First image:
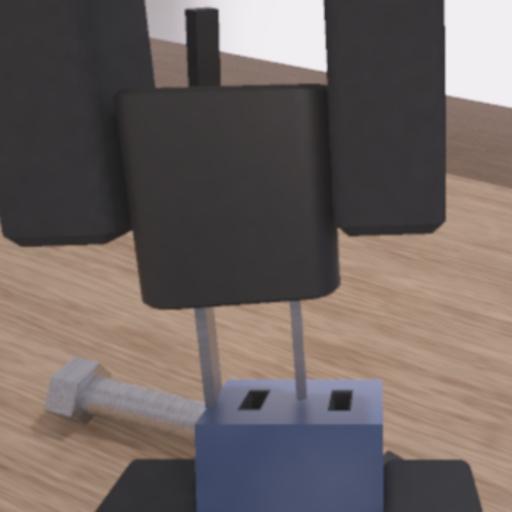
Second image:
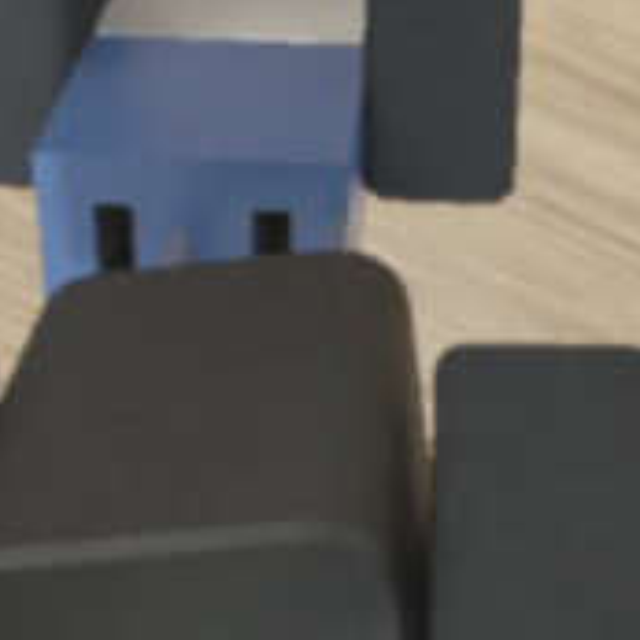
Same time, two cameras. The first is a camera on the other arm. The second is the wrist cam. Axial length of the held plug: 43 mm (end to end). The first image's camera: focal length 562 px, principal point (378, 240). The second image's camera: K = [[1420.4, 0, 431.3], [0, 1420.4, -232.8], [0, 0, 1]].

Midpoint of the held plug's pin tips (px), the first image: (258, 394)
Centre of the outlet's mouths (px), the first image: (297, 399)
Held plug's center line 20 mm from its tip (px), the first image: (246, 263)
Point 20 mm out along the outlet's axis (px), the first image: (296, 265)
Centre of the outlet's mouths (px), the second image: (194, 249)
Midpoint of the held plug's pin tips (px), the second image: (264, 258)
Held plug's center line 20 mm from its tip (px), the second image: (231, 421)
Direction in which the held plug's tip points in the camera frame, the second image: [-0.01, -0.20, 0.98]
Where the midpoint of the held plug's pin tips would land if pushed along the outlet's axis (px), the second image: (265, 251)
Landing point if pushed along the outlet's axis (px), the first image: (258, 399)
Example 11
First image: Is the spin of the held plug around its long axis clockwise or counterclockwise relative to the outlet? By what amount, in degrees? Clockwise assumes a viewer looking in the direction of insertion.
7° counterclockwise
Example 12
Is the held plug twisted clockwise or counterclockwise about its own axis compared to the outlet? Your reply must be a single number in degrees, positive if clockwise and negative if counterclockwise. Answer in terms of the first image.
-7
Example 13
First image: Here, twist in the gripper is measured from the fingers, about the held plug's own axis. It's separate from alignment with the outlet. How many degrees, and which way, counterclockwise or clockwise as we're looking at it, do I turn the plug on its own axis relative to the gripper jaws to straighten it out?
7 degrees clockwise
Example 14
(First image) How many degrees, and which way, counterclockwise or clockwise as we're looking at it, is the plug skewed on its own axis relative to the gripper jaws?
7 degrees counterclockwise
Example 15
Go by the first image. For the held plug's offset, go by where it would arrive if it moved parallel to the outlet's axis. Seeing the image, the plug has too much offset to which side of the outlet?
The left
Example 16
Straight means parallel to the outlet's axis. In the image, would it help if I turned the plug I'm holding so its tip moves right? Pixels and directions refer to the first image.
No
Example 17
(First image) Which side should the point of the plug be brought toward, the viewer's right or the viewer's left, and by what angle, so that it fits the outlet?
The viewer's left, 3°
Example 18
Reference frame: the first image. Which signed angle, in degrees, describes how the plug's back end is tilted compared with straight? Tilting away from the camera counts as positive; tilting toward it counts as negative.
-7°
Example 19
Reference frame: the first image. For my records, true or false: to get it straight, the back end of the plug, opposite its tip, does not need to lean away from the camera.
False
